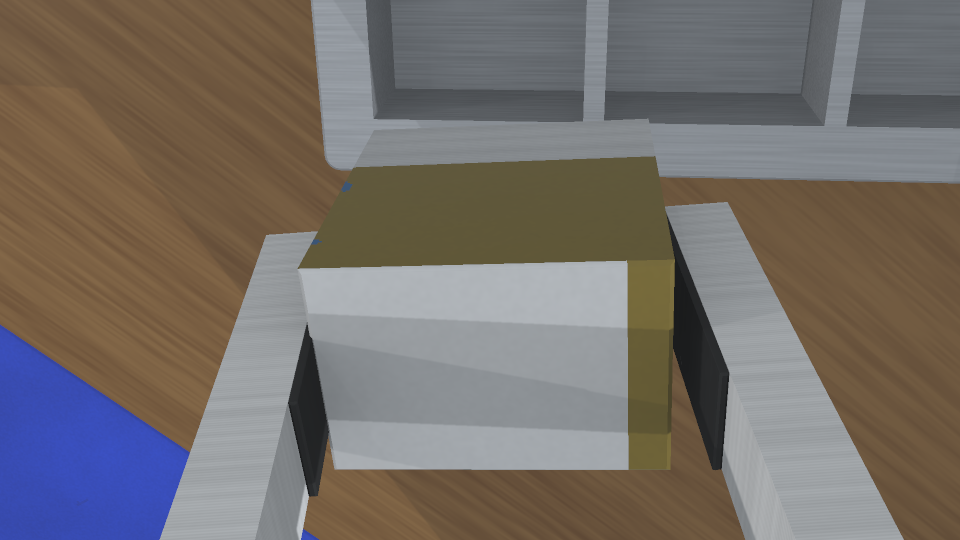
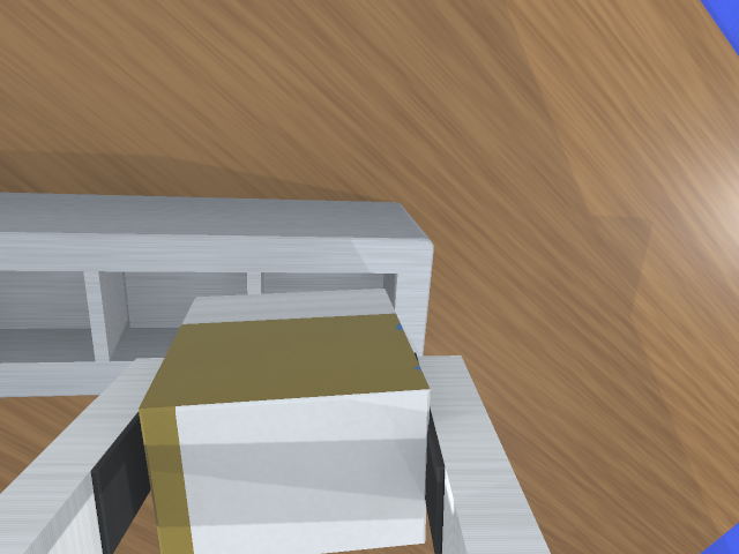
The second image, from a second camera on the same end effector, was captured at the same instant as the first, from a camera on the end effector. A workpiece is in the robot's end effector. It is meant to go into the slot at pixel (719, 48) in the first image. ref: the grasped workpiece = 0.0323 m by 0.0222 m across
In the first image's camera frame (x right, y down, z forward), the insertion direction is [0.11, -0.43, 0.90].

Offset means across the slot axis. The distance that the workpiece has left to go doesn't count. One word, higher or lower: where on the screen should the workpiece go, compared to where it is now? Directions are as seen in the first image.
higher
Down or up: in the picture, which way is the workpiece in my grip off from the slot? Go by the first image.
down
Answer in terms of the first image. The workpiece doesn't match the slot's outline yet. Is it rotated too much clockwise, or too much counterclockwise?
It's rotated too much counterclockwise.
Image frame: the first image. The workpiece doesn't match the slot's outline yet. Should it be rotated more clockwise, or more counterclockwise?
It should be rotated more clockwise.
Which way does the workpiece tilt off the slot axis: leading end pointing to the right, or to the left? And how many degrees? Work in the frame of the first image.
0.8° left
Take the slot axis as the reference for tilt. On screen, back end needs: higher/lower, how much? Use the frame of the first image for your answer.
Higher, 2.5°
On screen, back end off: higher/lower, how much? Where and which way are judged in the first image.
Lower, 2.5°
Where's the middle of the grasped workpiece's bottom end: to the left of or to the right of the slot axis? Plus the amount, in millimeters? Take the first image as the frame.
28.0 mm left
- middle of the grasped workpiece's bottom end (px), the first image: (514, 209)
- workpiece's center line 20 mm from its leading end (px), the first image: (503, 288)
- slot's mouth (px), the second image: (177, 317)
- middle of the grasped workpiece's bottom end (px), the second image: (295, 350)
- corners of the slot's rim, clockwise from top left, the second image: (98, 271), (246, 272), (248, 359), (109, 361)
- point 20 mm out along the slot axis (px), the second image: (159, 357)
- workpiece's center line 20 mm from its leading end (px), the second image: (294, 409)
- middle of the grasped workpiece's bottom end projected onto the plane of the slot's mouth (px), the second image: (293, 274)
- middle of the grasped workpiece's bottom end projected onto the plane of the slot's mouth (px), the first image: (532, 118)
